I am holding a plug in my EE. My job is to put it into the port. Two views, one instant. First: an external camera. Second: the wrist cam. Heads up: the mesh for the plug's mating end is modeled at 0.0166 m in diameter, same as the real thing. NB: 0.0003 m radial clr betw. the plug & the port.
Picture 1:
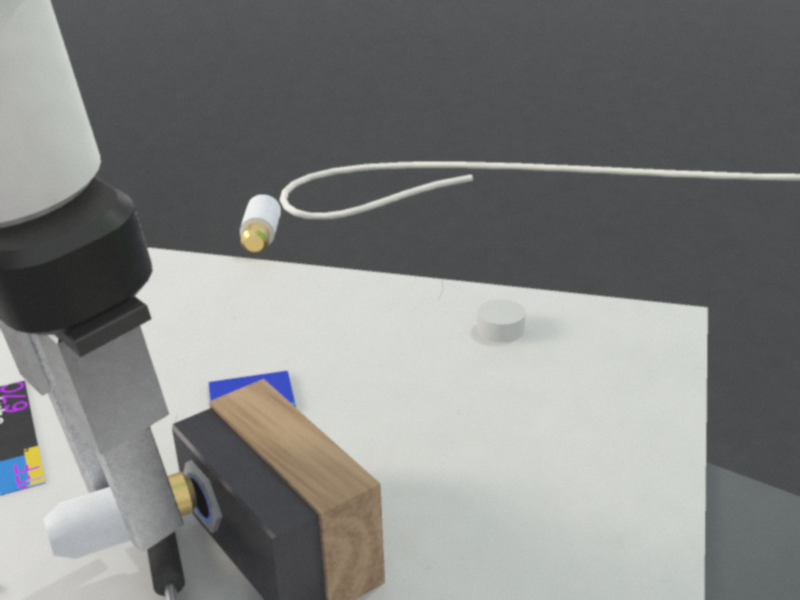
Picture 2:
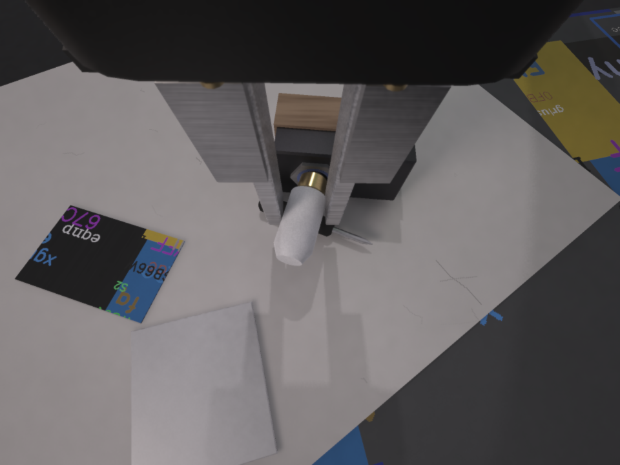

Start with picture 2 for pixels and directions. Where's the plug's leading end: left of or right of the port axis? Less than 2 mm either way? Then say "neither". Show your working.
Leading end at (314, 177), port at (314, 179)
Gap along the axis ≈ 2.3 mm
Pushed straight in, it lands at (315, 174)
Its miss has a component of 0.6 px right
Scale that way ≈ 1.64 px/mm
Offset = 0.6 / 1.64 = 0.4 mm
Answer: neither

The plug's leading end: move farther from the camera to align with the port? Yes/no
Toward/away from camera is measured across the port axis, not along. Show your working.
Picture 2: leading end at (314, 177), port at (314, 179)
Picture 1: leading end at (192, 490), port at (198, 498)
Let g be the gap along the axis, d the offset away from picture 2's camera, and s the offset to the right in picture 2
s ≈ 0.4 mm
In picture 2 it looks -1.2 mm out along the axis: 0.82 g + 0.57 d = -1.2
In picture 1 it looks -3.7 mm across the axis (down is positive): 0.74 d + 0.68 s = -3.7
Solving: g = 2.3 mm, d = -5.4 mm
Answer: Yes

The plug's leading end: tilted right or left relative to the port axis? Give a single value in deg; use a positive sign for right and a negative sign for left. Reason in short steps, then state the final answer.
Leading end at (314, 177)
50 mm back along its center line: (291, 254)
If it were straight, that would be at (308, 256)
The difference has a component of 17.5 px left
At about 1.9 px/mm, that's 17.5 / 1.9 = 9.2 mm
Its back end leans asin(9.2 / 50) = 11° that way, so its leading end points right
Answer: 11
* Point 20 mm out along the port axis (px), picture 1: (151, 520)
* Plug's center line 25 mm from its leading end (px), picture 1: (127, 511)
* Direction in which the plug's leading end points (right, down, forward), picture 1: [0.90, -0.25, 0.37]
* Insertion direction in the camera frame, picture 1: [0.80, -0.32, 0.51]
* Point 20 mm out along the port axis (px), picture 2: (311, 207)
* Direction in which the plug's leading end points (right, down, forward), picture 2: [0.26, -0.88, 0.39]
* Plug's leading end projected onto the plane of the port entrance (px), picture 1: (197, 487)

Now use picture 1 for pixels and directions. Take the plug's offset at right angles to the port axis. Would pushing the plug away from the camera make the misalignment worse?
No
